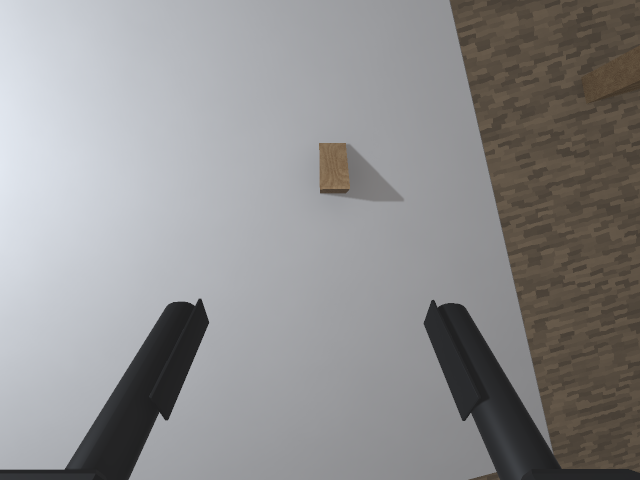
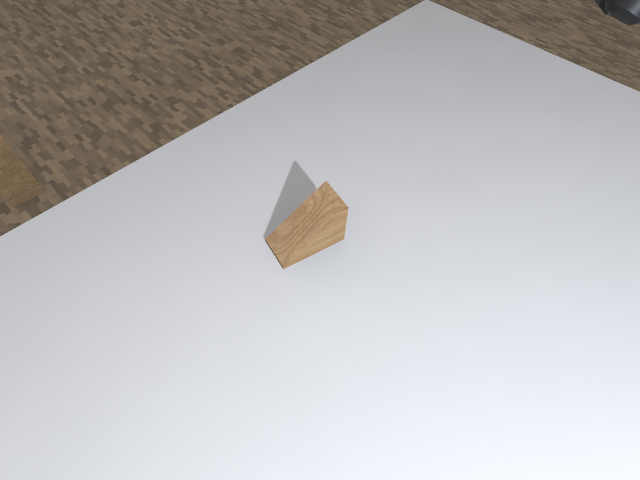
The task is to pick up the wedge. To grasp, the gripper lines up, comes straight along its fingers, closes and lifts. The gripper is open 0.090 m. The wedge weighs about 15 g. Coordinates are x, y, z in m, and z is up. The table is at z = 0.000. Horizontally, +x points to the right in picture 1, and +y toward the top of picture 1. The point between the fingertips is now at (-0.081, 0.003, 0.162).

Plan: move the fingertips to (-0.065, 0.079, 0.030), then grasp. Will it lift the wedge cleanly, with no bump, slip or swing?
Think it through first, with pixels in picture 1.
Open fingertips: (283, 176) and (385, 177)
Their height above the table: 0.030 m
Way in: clear.
The fingers overlap it by 0.010 m from their tips.
Width at the pads: 0.025 m
Once gripped, the pads press on it head-on.
Weight: about 15 g
Center of mass: (333, 173)
The pads can hold that.
Answer: Yes

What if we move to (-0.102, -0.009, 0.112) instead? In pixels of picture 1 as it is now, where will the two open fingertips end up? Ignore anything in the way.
(204, 303) and (356, 304)

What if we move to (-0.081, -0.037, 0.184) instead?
(180, 453) and (451, 453)
